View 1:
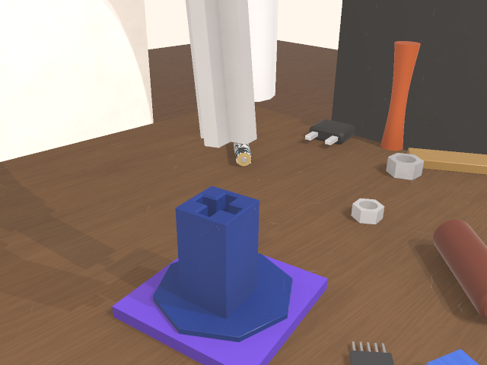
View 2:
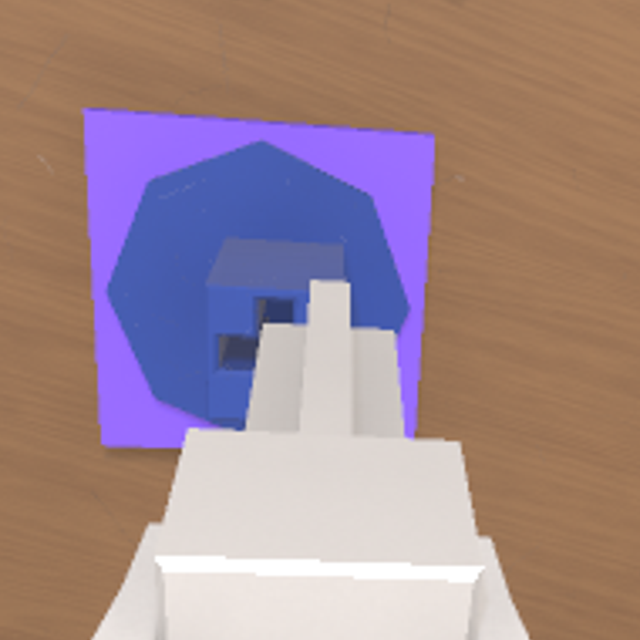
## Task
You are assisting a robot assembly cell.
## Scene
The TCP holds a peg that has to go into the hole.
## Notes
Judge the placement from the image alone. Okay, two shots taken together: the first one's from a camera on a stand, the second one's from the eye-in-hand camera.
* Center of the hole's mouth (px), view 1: (218, 203)
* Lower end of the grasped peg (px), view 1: (228, 138)
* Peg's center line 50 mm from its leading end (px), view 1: (216, 8)
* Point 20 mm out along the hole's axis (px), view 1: (217, 164)
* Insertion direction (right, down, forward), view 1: [-0.01, 0.90, 0.43]
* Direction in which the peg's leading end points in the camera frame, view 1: [0.07, 0.93, 0.37]
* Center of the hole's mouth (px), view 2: (274, 357)
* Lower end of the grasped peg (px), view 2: (328, 344)
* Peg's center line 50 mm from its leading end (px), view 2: (324, 472)
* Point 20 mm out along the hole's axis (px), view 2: (269, 385)
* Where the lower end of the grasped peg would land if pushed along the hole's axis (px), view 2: (329, 295)
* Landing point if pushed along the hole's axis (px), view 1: (228, 221)
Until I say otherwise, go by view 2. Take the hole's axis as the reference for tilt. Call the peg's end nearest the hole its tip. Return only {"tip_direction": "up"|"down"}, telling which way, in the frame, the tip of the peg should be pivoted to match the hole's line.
{"tip_direction": "down"}
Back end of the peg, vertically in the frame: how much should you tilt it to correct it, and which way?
6°, up
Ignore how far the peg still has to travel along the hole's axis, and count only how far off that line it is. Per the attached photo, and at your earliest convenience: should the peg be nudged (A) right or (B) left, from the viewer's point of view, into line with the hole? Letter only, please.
B
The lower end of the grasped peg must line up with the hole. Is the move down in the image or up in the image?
Down
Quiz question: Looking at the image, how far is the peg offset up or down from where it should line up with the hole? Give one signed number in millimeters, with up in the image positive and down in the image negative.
+12.8 mm
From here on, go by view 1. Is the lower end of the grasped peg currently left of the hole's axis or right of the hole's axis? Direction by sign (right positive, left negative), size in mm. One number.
4.8
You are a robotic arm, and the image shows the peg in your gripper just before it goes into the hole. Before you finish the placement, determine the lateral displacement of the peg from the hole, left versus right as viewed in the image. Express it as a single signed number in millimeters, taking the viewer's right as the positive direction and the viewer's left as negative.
+4.8 mm
